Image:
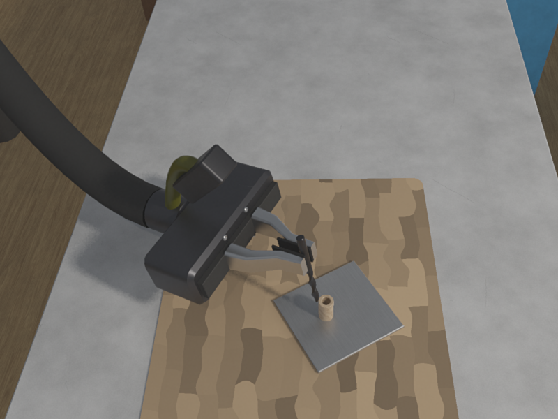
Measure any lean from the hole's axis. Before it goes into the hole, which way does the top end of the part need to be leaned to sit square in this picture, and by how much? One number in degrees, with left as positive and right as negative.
-8°

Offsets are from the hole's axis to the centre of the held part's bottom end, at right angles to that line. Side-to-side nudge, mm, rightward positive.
9 mm

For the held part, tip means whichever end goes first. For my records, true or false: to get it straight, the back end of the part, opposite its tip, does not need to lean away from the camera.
True

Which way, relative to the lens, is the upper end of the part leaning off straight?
Away from the lens
